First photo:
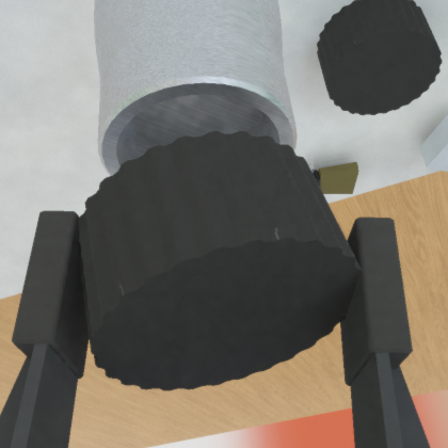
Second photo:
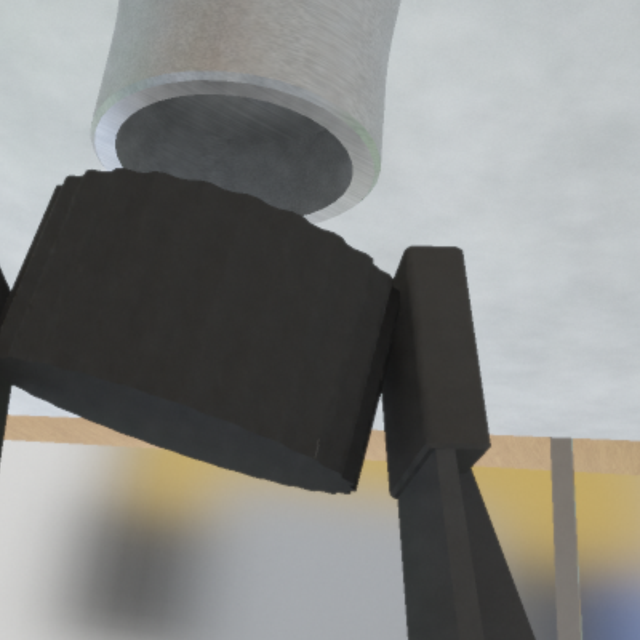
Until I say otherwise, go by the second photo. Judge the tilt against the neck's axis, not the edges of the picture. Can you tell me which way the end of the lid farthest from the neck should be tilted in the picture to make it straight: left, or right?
Right
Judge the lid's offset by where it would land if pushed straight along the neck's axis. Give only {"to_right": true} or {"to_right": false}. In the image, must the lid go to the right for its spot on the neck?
{"to_right": false}
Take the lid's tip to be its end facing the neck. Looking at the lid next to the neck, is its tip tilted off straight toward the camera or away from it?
Its tip is tilted off toward the camera.
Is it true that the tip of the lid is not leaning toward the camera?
No
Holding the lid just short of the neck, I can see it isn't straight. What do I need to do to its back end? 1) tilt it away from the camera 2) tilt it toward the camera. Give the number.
2
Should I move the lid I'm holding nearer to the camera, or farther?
I should move it farther.
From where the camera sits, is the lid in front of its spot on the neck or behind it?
in front
